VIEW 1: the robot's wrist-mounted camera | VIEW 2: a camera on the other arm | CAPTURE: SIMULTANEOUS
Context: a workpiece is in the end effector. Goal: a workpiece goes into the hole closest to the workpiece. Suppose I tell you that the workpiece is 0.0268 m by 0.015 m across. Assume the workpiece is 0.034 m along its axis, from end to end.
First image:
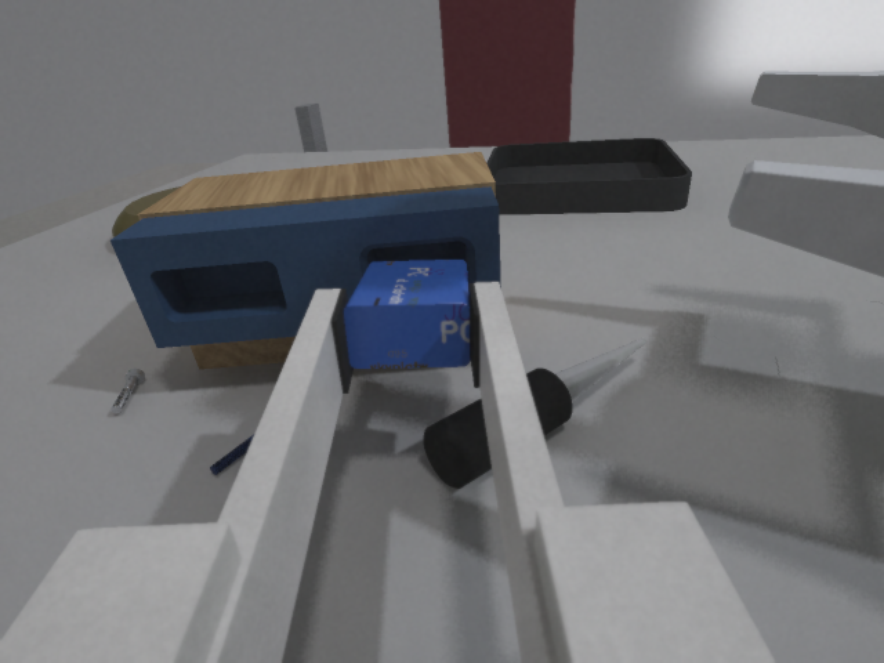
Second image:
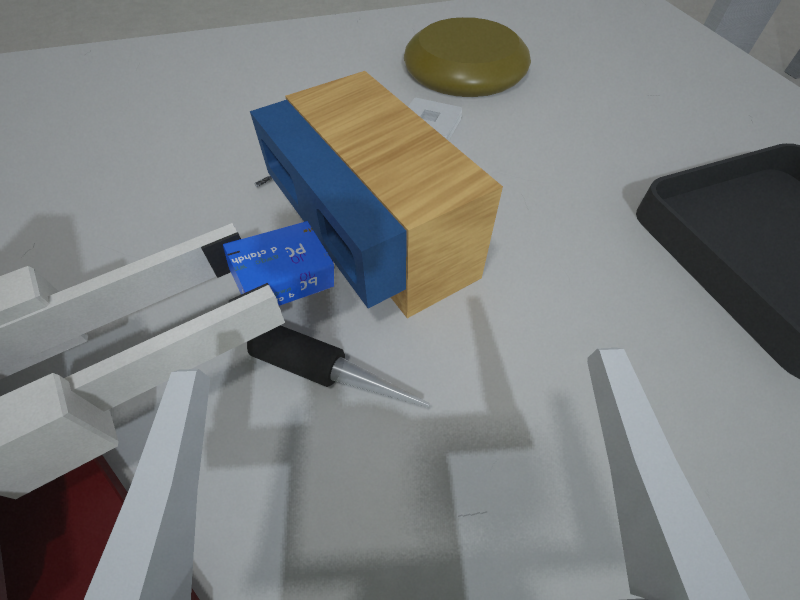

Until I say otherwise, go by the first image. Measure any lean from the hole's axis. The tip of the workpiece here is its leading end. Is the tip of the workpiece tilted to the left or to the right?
The tip is tilted to the right.

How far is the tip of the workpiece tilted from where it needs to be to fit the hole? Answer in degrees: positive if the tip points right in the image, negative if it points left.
+3.4°

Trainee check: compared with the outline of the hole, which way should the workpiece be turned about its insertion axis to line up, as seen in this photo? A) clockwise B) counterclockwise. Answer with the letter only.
B

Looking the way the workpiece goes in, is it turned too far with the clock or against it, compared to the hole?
With it

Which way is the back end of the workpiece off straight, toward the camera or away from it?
Toward the camera, by 7.0°.
